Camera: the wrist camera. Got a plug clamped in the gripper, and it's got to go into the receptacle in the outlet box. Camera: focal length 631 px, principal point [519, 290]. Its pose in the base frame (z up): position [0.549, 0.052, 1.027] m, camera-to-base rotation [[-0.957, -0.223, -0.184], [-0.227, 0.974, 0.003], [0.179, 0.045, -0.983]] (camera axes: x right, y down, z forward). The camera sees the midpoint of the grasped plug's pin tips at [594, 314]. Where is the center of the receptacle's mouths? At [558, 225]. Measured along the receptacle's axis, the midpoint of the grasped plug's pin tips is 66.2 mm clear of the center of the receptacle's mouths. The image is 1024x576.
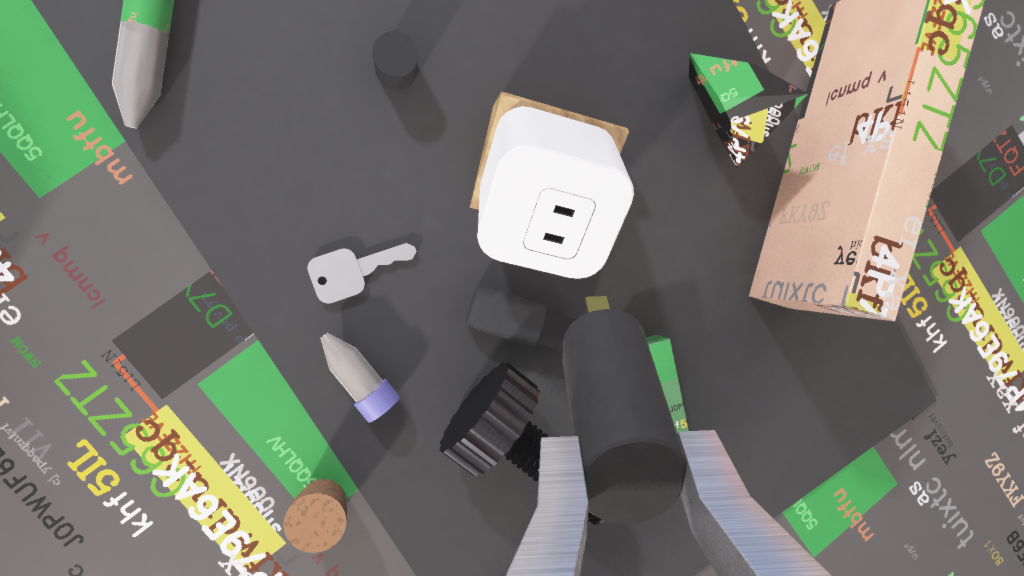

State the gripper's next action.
Twist the plug 18 degrees clockwise, as seen from its tail end. Shift the plug 0.6 cm left and 0.3 cm farther from the camera. Then slide it straight in.

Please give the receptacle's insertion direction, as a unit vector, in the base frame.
[0.00, -0.53, -0.85]

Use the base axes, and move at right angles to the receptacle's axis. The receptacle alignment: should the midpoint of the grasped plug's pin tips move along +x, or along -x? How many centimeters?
0.4 cm +x

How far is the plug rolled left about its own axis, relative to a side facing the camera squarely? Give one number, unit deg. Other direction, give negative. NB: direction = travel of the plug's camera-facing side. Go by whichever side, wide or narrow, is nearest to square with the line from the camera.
-13

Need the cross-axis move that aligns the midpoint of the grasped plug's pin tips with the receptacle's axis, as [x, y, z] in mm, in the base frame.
[4.1, 4.6, -2.9]

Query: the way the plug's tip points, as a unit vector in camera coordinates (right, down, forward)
[-0.04, -0.56, 0.83]

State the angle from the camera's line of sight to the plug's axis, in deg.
38

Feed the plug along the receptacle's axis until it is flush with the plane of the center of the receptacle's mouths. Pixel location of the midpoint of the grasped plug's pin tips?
[573, 215]
